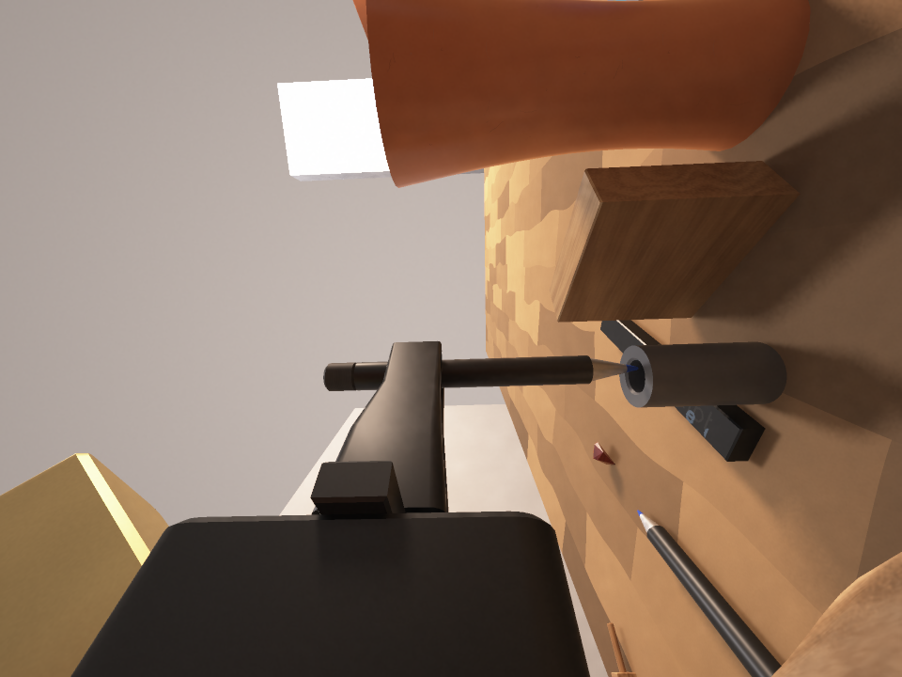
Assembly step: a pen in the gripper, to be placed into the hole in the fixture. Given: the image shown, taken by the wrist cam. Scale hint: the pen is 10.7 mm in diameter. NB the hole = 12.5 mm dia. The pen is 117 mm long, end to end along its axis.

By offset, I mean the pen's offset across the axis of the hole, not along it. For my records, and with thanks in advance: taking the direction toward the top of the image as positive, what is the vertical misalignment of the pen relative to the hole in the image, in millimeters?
+3 mm
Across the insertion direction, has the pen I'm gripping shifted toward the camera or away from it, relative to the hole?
It has shifted toward the camera.
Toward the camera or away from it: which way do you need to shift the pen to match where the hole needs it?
Away
